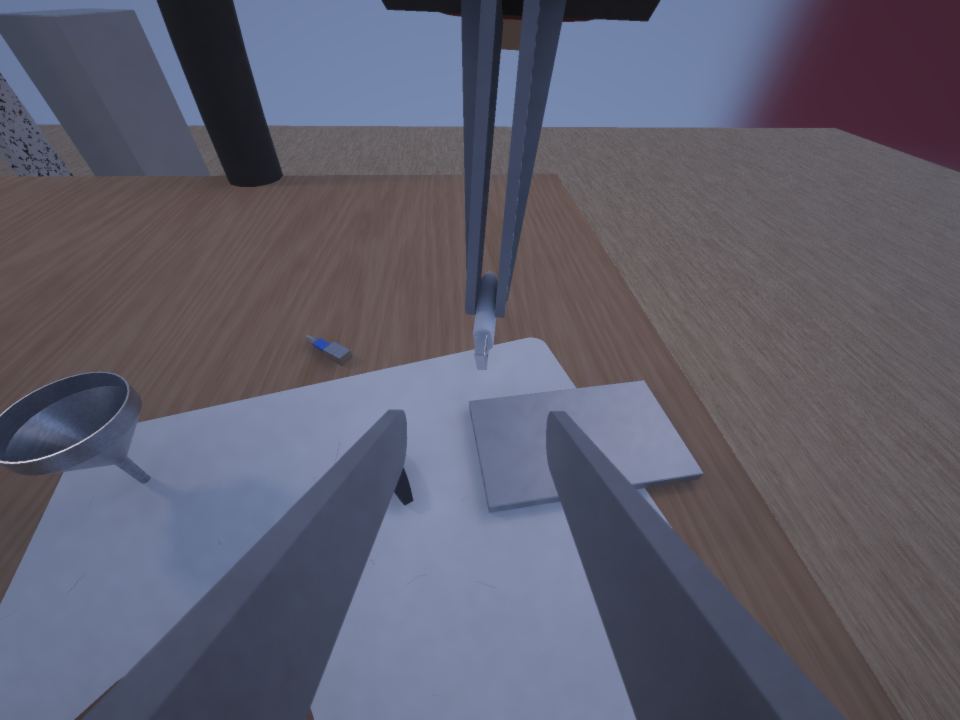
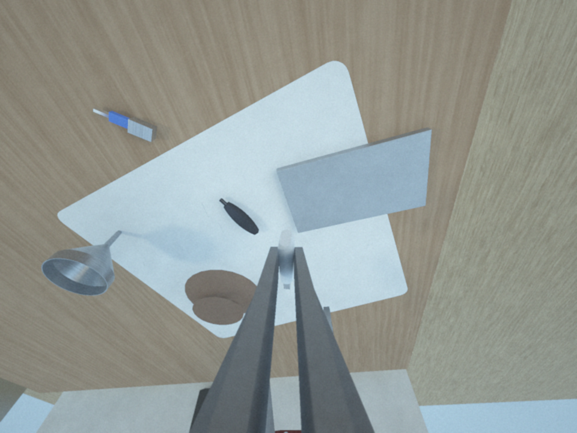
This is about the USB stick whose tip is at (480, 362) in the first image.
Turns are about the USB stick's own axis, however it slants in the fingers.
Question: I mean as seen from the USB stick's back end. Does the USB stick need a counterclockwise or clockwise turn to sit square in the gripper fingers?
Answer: Counterclockwise

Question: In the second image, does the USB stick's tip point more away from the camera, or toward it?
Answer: Away
